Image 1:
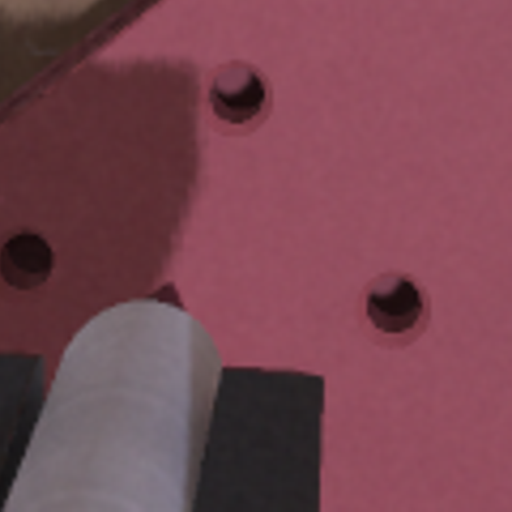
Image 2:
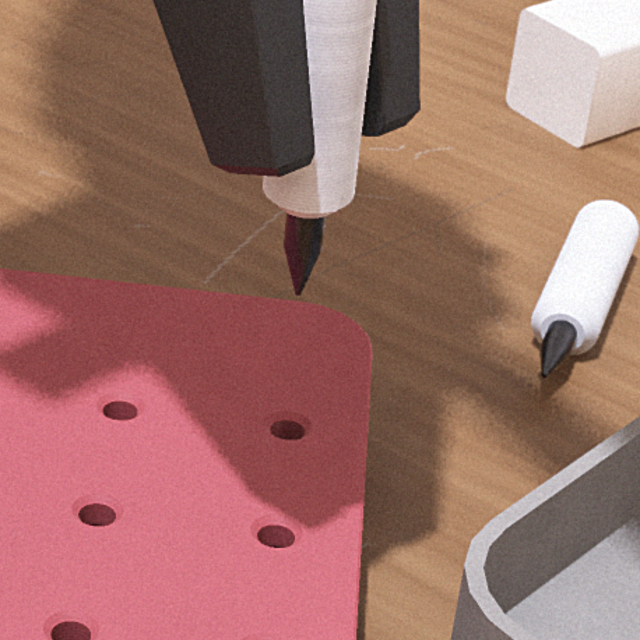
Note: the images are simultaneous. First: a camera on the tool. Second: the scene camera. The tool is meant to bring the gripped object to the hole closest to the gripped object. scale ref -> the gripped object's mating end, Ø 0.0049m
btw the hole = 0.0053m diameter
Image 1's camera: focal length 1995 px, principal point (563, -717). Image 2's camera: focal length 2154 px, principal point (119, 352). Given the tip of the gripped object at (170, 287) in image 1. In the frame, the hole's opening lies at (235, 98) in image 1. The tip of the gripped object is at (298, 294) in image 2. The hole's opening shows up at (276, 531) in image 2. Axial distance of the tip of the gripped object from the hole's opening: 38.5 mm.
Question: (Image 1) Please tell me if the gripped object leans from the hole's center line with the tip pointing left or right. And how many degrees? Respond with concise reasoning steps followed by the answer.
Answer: Tip at (170, 287)
30 mm back along its center line: (108, 496)
If it were straight, that would be at (94, 500)
The difference has a component of 12.0 px right
At about 16.26 px/mm, that's 12.0 / 16.26 = 0.7 mm
Its back end leans asin(0.7 / 30) = 1° that way, so its tip points left
So: Left, 1°
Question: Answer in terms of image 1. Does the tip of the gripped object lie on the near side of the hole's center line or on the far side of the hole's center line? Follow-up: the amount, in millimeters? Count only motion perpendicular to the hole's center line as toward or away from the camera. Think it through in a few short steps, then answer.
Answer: Image 1: tip at (170, 287), hole at (235, 98)
Image 2: tip at (298, 294), hole at (276, 531)
Let g be the gap along the axis, d the offset away from image 1's camera, and s the offset to the right in image 1
s ≈ 0.2 mm
In image 1 it looks 14.0 mm out along the axis: 0.33 g + 0.94 d = 14.0
In image 2 it looks 30.5 mm out along the axis: 0.78 g + 0.53 d - 0.34 s = 30.5
Solving: g = 38.2 mm, d = 1.5 mm
So: Far side, 1.5 mm
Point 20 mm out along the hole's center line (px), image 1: (206, 178)
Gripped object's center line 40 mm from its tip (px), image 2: (326, 14)
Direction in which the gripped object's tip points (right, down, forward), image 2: [-0.03, 0.81, 0.59]
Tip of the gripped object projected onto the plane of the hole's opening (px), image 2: (271, 526)
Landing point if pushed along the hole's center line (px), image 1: (232, 111)
